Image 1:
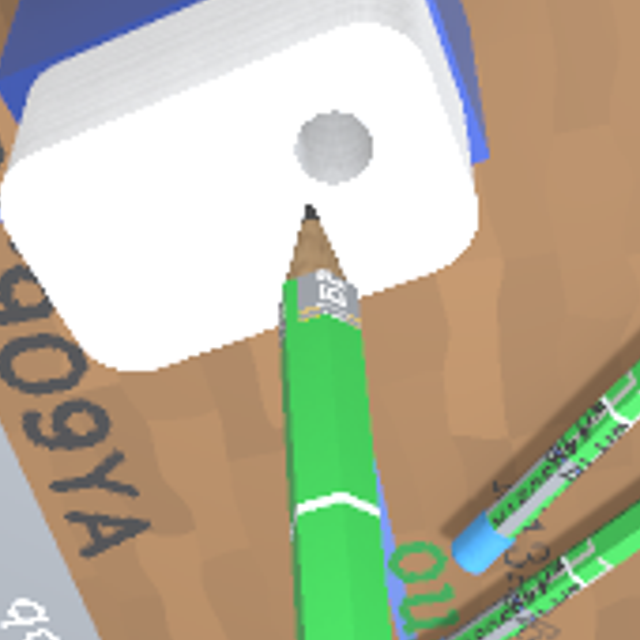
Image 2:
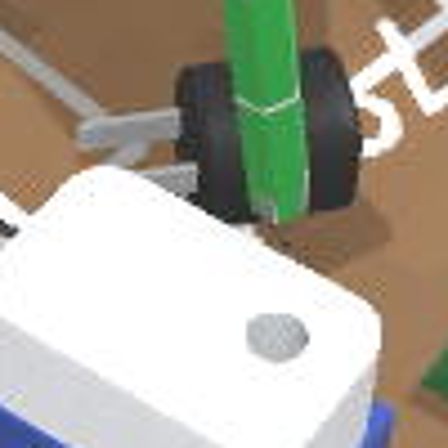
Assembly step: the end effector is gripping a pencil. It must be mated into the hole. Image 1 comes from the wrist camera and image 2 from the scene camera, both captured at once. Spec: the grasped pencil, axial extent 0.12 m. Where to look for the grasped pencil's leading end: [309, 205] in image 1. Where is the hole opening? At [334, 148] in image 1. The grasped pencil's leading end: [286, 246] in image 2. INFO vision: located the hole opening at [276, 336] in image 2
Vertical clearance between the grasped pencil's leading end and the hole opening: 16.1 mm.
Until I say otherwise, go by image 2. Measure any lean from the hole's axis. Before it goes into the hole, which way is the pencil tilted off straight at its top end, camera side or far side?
Camera side

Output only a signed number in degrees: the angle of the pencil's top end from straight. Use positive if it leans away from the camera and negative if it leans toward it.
-10.0

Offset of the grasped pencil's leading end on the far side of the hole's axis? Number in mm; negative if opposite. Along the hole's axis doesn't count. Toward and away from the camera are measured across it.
3.5

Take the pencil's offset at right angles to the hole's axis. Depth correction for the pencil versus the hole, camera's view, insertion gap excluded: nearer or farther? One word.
nearer

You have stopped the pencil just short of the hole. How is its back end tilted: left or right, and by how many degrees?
Left, 6.4°

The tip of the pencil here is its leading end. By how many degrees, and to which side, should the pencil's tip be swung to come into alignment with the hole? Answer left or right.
6.4 degrees, left

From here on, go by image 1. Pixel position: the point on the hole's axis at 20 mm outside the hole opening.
[335, 243]

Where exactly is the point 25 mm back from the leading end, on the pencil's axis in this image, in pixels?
[323, 384]

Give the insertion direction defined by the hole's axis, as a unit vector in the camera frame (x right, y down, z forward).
[0.02, -0.73, 0.68]

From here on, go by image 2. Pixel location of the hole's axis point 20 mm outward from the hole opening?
[286, 249]

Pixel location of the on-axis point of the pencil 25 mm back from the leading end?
[275, 153]

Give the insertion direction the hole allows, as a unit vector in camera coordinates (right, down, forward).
[-0.03, 0.63, 0.78]

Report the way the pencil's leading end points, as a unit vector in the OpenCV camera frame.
[0.11, 0.49, 0.86]

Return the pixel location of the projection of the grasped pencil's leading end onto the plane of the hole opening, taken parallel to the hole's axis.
[278, 316]

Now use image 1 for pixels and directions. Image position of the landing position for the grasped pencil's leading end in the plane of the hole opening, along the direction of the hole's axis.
[310, 130]

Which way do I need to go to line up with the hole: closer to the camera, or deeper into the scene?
Deeper into the scene.

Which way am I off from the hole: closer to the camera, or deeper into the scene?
Closer to the camera.

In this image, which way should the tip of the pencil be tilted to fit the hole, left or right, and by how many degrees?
Right, 3.4 degrees

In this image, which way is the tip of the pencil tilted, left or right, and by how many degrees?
Left, 3.4 degrees
